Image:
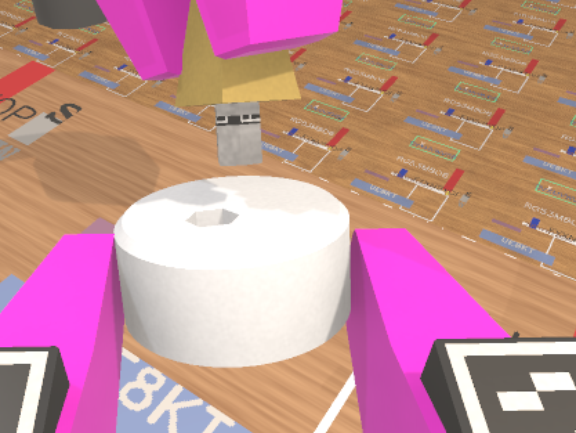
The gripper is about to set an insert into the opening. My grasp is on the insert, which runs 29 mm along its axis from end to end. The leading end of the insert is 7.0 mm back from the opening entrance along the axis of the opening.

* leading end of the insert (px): (240, 163)
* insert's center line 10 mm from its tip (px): (236, 98)
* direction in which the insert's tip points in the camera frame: [0.06, 0.99, 0.08]
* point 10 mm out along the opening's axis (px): (206, 152)
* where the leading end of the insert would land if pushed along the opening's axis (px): (242, 206)
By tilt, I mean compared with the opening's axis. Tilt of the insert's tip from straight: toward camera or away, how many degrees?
Toward, 12°
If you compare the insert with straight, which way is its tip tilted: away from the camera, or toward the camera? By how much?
Toward the camera, 12 degrees
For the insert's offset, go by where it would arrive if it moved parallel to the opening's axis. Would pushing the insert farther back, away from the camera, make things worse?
Yes
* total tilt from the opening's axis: 12°
